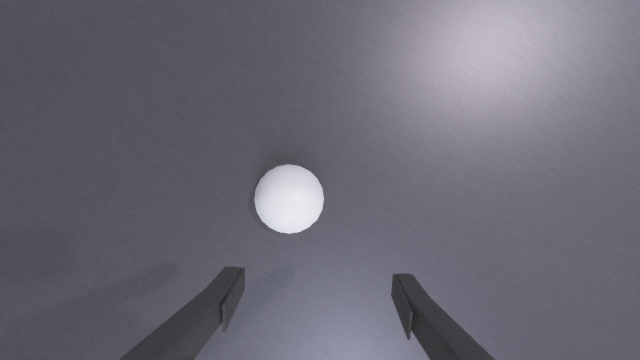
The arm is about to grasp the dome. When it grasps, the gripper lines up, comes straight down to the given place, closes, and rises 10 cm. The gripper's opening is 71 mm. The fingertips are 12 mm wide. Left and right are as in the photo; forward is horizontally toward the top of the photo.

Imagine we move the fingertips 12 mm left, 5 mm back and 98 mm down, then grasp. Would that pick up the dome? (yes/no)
no

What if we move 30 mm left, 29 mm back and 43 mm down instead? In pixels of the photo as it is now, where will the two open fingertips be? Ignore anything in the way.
[215, 290] and [328, 294]

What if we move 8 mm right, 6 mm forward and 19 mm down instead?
[267, 251] and [400, 256]
